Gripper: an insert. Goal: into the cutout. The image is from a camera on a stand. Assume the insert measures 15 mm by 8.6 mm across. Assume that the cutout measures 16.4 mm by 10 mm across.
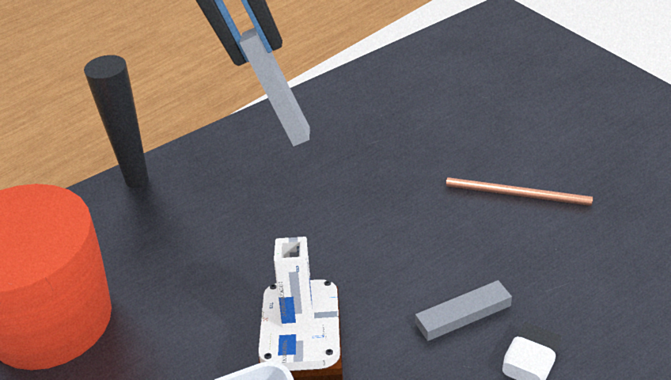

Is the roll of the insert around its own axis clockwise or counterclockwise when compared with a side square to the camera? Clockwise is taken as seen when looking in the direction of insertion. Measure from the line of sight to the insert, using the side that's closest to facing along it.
clockwise
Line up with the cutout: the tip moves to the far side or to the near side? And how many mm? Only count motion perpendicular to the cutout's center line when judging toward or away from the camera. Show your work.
Tip at [301, 136], cutout at [290, 248]
Gap along the axis ≈ 73.7 mm
Pushed straight in, it lands at [312, 261]
Its miss has a component of 14.8 px to the near side
Scale that way ≈ 0.98 px/mm
Offset = 14.8 / 0.98 = 15.1 mm
=> 15.1 mm to the far side
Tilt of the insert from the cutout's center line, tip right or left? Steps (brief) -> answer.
Tip at [301, 136]
50 mm back along its center line: [256, 48]
If it were straight, that would be at [293, 39]
The difference has a component of 37.2 px left
At about 2.13 px/mm, that's 37.2 / 2.13 = 17.5 mm
Its back end leans asin(17.5 / 50) = 20° that way, so its tip points right
=> right
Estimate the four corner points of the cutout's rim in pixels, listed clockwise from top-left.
[281, 241], [299, 240], [299, 256], [280, 257]
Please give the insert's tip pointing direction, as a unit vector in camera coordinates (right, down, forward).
[0.41, 0.80, 0.44]
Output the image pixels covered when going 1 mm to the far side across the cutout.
1.0
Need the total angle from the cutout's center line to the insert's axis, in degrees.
20
